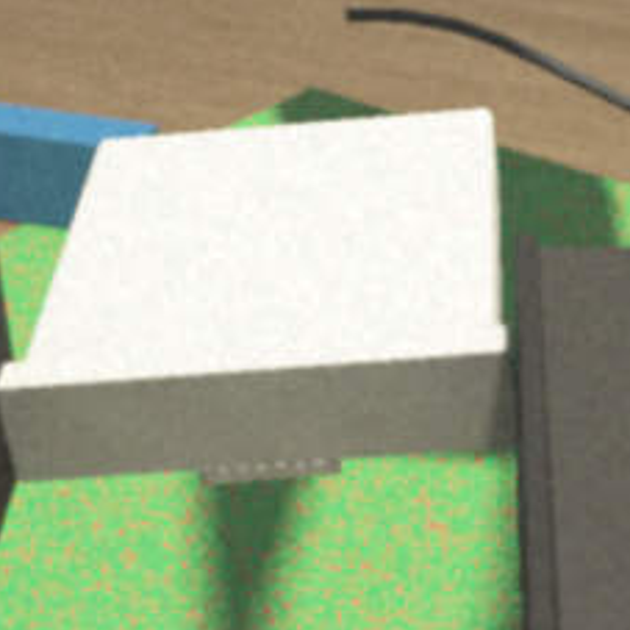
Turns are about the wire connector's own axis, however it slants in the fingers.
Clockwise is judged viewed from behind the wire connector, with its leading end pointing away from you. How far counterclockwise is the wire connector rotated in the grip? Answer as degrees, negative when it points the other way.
5
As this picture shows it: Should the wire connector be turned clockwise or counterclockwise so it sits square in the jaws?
Clockwise
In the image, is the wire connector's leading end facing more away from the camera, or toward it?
Away
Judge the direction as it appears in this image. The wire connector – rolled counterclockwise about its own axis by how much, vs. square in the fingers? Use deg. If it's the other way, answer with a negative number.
5
